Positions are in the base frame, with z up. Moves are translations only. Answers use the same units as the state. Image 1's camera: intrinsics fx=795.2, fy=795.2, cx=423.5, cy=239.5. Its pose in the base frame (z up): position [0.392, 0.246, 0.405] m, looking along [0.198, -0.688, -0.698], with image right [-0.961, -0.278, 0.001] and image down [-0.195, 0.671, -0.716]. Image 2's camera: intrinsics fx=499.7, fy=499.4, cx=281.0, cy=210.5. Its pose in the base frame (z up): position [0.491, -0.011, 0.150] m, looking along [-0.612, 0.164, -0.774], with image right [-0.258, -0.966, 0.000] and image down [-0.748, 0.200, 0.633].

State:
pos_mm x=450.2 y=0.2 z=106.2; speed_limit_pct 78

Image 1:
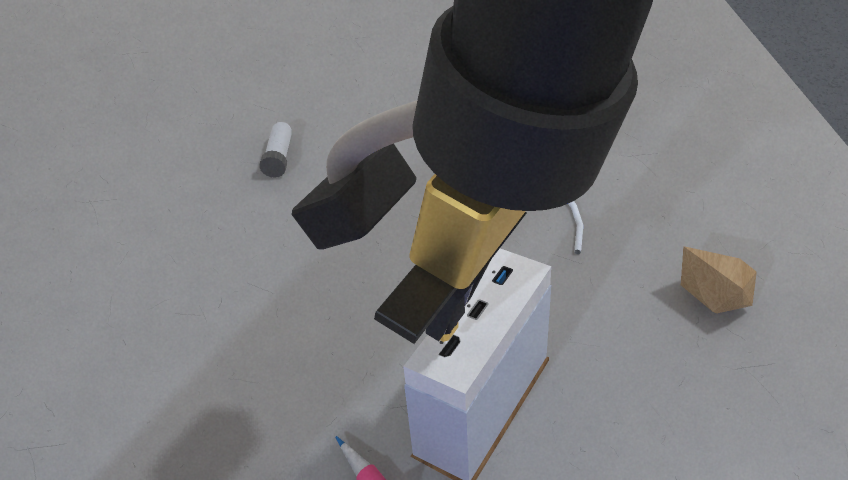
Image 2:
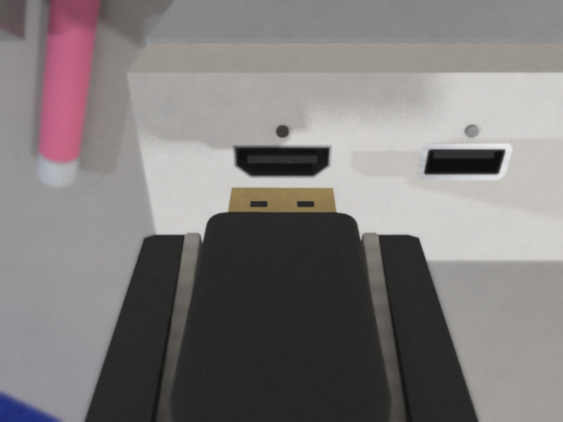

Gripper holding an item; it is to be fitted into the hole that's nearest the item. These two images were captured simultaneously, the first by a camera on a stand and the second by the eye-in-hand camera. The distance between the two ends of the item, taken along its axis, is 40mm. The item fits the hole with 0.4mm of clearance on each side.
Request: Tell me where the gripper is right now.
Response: x=450.2 y=0.2 z=106.2

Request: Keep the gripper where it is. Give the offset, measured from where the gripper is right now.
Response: x=0.0 y=0.0 z=0.0

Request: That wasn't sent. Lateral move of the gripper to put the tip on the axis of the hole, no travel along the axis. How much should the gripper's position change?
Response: x=-0.1 y=0.0 z=0.0
